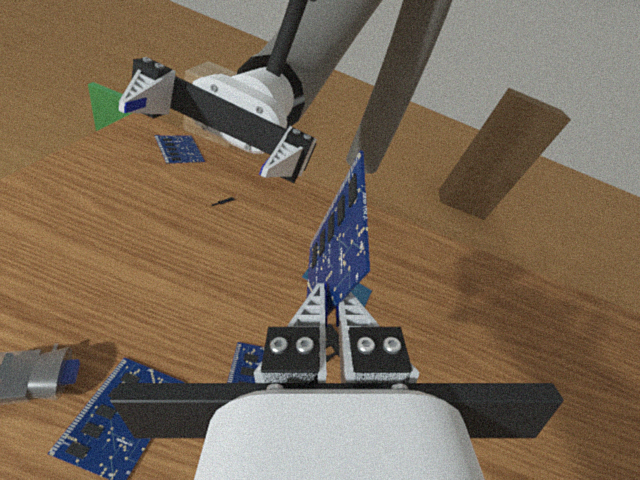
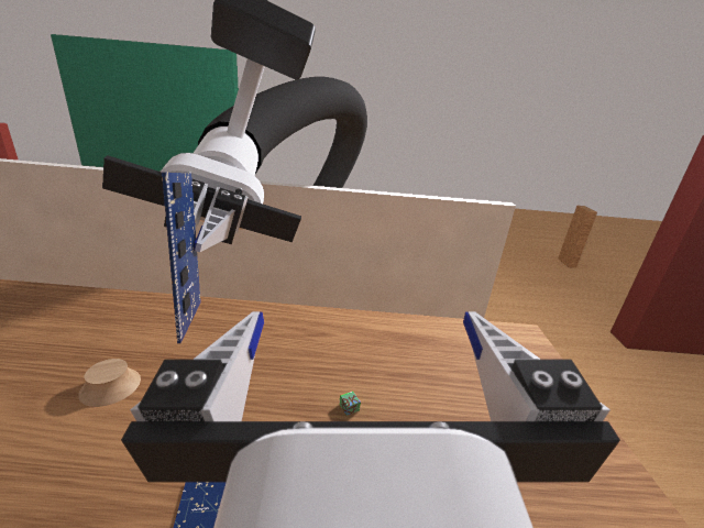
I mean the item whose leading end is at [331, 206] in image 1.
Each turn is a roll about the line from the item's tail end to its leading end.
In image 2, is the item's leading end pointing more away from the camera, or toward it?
Toward
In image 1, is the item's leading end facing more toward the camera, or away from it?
Away
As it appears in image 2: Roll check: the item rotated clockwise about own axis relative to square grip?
No
